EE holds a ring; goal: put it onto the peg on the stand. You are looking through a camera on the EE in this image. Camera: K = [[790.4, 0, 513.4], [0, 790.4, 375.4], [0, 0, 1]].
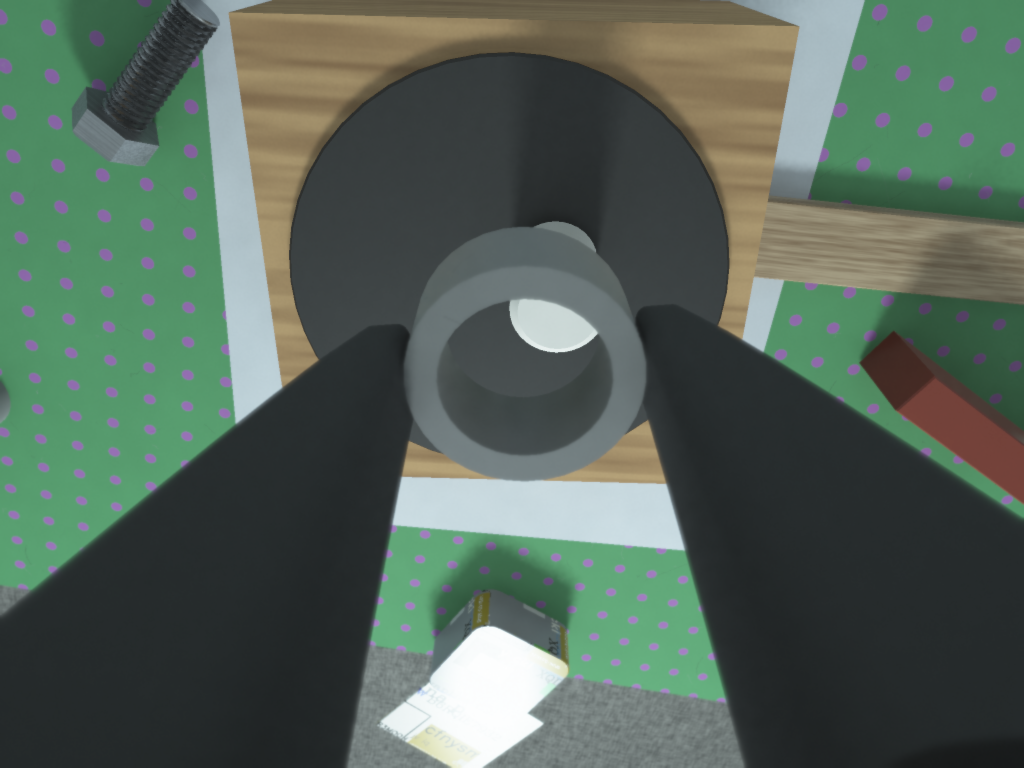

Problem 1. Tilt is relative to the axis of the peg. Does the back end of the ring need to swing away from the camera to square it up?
Yes

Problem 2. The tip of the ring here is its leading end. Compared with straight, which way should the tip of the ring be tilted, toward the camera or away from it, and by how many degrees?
Toward the camera, 2.0°

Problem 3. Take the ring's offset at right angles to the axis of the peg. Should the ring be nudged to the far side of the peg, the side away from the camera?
Yes

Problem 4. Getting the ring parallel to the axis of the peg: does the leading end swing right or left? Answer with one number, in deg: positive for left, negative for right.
-1.2
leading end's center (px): (523, 329)
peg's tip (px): (558, 312)
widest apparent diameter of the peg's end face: 82 px
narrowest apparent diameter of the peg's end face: 74 px
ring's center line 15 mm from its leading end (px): (524, 371)
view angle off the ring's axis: 24.1°
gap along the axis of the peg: 60.7 mm
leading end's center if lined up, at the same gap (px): (569, 456)
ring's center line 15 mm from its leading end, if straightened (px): (522, 374)
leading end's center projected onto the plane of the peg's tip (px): (524, 213)
